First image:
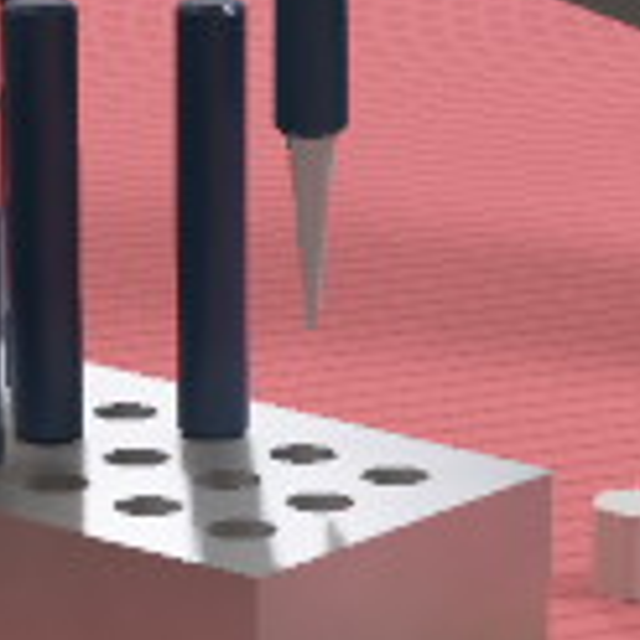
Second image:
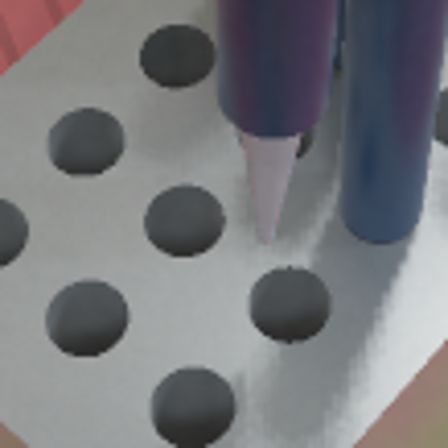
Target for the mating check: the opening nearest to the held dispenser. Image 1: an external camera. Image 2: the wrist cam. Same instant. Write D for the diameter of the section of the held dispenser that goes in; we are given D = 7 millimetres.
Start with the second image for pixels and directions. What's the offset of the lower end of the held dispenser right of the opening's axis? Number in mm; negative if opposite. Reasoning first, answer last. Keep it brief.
Tip at (265, 239), opening at (289, 304)
Gap along the axis ≈ 19.2 mm
Pushed straight in, it lands at (269, 313)
Its miss has a component of 20.6 px left
Scale that way ≈ 8.45 px/mm
Offset = 20.6 / 8.45 = 2.4 mm
Answer: -2.4
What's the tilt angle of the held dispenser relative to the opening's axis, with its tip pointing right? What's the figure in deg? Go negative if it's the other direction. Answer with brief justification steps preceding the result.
Tip at (265, 239)
30 mm back along its center line: (273, 87)
If it were straight, that would be at (259, 89)
The difference has a component of 13.9 px right
At about 10.98 px/mm, that's 13.9 / 10.98 = 1.3 mm
Its upper end leans asin(1.3 / 30) = 2° that way, so its tip points left
Answer: -2
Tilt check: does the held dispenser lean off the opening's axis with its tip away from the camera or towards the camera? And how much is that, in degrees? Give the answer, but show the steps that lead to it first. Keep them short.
If it were straight, the held dispenser would be seen about 27° from end-on
It's seen about 27° from end-on
Its upper end leans 27 - 27 = 0°
Answer: 0°
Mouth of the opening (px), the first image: (302, 454)
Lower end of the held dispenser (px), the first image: (311, 330)
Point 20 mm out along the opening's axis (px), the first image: (302, 320)
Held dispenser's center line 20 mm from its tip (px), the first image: (311, 193)
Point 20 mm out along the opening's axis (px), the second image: (288, 226)
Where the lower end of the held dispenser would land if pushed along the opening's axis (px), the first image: (311, 458)
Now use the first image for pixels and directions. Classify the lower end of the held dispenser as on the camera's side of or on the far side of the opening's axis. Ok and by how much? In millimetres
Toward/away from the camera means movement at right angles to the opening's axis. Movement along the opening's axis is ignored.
2.4 mm to the camera's side
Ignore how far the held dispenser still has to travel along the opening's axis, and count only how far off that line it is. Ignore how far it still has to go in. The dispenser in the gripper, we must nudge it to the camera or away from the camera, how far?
Away from the camera, 2.4 mm.
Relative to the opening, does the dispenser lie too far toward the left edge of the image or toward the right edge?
It lies too far toward the right edge.
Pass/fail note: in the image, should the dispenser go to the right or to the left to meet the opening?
To the left
